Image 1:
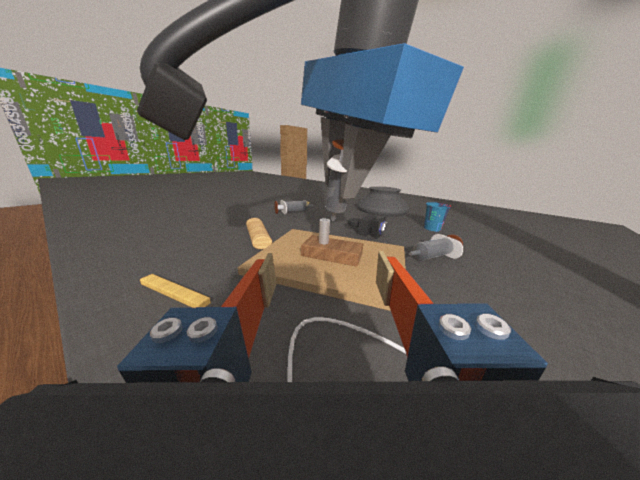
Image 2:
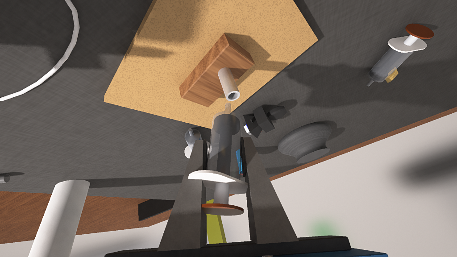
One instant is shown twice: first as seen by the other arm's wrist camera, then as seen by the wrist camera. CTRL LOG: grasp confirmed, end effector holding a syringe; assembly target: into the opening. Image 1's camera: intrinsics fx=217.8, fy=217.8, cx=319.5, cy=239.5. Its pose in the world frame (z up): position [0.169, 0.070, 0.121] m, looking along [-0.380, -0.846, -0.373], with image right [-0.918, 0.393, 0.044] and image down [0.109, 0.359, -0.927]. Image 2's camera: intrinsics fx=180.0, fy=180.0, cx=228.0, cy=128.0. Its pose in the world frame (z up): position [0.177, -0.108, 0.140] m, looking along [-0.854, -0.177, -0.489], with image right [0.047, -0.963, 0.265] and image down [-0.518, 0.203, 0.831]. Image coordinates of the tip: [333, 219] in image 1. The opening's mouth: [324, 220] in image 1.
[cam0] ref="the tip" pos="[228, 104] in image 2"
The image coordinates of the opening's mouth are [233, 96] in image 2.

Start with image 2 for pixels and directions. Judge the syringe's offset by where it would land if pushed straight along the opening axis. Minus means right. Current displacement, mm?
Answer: 5.9 mm
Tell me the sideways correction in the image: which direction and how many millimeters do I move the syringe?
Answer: Right, 5.9 mm
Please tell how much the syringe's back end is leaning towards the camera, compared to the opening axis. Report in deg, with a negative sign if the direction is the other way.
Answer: 8.4
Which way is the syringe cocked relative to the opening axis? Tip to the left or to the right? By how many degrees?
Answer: 17.0° right
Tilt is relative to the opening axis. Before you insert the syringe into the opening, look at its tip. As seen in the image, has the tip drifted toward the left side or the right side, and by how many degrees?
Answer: The right side, 17.0 degrees
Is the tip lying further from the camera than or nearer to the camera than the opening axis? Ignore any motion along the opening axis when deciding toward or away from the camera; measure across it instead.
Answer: further
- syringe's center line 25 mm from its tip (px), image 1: [336, 200]
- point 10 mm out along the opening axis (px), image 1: [325, 211]
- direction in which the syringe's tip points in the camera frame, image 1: [-0.12, 0.76, 0.64]
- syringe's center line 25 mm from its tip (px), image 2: [226, 129]
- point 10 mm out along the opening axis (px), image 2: [236, 105]
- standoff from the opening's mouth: 0.8 mm
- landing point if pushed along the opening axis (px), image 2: [227, 103]
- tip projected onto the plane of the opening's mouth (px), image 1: [332, 220]
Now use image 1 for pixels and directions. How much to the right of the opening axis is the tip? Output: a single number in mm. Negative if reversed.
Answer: 9.0
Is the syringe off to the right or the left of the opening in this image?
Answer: The right
